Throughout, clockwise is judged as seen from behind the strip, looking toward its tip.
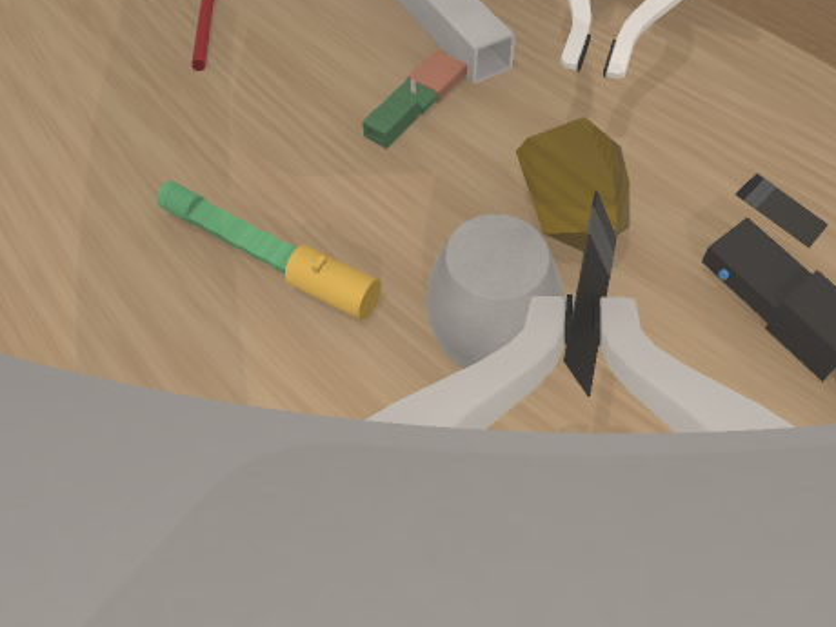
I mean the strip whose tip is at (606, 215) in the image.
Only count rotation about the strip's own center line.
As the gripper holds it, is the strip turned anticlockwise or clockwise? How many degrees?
anticlockwise, 16°
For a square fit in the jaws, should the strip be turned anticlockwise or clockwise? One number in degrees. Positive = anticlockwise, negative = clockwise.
-16
